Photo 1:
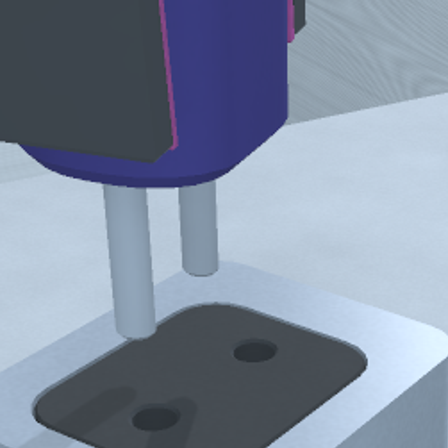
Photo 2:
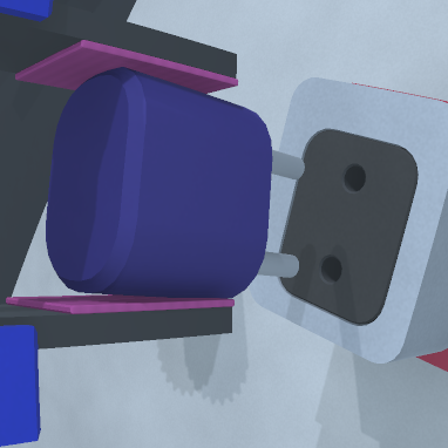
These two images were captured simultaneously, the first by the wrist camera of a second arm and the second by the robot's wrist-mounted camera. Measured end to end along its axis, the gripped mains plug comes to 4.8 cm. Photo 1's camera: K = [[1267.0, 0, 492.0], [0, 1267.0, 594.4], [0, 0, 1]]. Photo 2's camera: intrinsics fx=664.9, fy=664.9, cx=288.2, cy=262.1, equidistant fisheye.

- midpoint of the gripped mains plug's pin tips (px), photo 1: (170, 300)
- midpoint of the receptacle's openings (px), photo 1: (206, 382)
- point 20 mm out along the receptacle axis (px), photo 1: (191, 227)
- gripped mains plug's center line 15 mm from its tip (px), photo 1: (162, 174)
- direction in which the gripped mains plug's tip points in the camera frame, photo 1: [-0.09, 0.80, 0.59]
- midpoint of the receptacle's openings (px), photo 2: (341, 224)
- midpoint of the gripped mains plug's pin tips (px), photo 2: (294, 217)
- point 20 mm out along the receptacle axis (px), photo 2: (274, 218)
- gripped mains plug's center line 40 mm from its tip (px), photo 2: (125, 184)
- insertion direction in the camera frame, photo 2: [0.66, 0.01, 0.75]
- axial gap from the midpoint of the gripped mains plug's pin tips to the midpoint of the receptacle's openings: 10 mm
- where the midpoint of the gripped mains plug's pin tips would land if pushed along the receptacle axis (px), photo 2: (326, 220)
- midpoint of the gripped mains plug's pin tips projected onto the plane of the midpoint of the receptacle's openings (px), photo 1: (178, 372)
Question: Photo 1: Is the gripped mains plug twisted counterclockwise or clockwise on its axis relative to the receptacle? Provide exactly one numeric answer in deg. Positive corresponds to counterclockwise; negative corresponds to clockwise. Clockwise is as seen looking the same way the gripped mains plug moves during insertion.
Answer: 17
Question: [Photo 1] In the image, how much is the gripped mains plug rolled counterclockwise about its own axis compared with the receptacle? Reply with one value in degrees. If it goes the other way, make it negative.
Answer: 17
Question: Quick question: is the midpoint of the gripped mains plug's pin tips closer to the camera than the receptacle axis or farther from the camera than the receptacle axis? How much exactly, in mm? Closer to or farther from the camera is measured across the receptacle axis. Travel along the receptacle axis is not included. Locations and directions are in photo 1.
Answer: farther, 3 mm
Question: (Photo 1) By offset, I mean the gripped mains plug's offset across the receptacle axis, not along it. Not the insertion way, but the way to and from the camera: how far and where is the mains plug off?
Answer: 3 mm too far from the camera
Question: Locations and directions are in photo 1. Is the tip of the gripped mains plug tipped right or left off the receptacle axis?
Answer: left
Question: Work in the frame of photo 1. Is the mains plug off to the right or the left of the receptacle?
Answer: It's off to the left.
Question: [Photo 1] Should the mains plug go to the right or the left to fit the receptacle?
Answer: It should go to the right.
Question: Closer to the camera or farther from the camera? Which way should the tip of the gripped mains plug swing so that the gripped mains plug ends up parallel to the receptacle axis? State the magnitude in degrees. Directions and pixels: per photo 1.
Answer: farther, 3°
